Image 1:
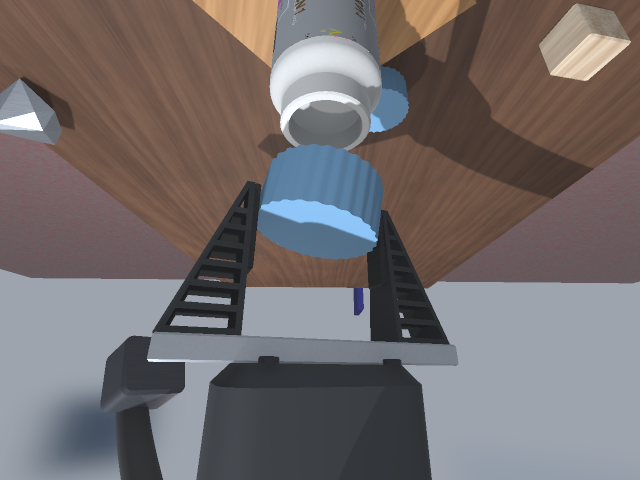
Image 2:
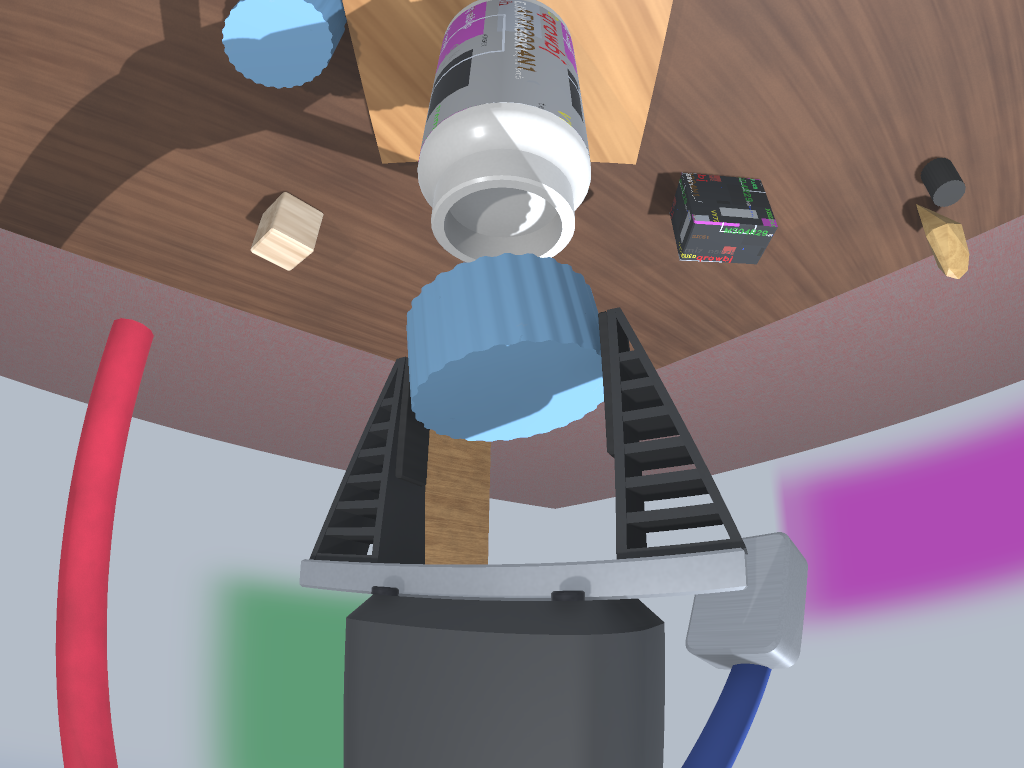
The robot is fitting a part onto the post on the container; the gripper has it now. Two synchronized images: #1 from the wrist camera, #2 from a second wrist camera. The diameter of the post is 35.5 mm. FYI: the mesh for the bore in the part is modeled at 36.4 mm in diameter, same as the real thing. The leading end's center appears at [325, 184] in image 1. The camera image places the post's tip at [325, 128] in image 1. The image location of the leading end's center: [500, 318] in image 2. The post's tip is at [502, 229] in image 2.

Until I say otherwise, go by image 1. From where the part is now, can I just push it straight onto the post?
No. Tilt the part's rear end 10° right and 4° farther from the camera, pivoting on its leading end. Then push it straight on.
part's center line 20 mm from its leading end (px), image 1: [314, 233]
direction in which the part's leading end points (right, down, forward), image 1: [0.19, -0.87, 0.45]
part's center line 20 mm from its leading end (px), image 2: [515, 398]
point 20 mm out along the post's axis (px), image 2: [501, 296]
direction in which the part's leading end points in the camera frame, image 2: [-0.15, -0.86, 0.48]
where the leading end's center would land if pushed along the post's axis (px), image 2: [503, 229]
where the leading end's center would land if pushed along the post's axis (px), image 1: [325, 128]
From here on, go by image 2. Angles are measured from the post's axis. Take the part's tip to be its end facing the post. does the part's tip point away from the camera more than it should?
yes
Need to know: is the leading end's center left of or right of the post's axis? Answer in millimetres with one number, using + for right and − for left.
0
